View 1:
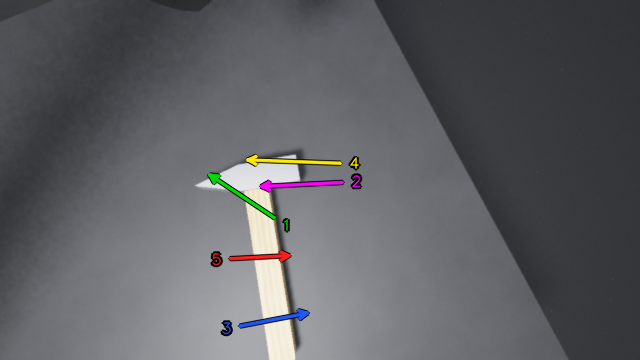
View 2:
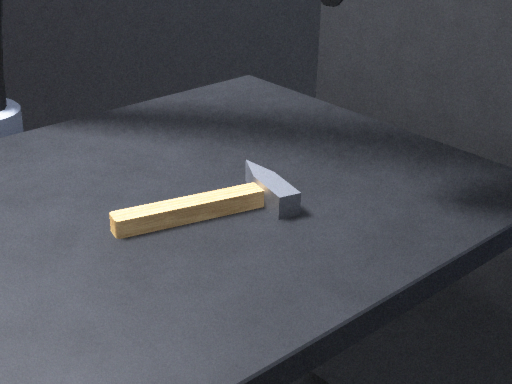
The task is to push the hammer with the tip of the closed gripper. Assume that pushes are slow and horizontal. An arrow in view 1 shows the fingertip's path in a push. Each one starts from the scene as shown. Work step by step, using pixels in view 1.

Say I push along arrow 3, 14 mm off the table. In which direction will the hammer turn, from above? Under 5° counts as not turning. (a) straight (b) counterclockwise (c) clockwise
Center of mass: [259, 185]
Path: [240, 325] to [307, 313]
Looking along the push, its line passes 121 mm right of the center of mass.
Pushing on the right turns it counterclockwise.
Answer: b

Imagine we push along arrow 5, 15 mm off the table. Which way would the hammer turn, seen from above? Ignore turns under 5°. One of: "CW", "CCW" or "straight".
Center of mass: [259, 185]
Path: [230, 258] to [288, 255]
Looking along the push, its line passes 66 mm right of the center of mass.
Pushing on the right turns it counterclockwise.
Answer: CCW

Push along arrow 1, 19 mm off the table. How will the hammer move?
Center of mass: [259, 185]
Path: [274, 217] to [210, 175]
Looking along the push, its line passes 17 mm left of the center of mass.
Pushing on the left turns it clockwise.
Answer: It slides, and turns clockwise by about 20° (seen from above).
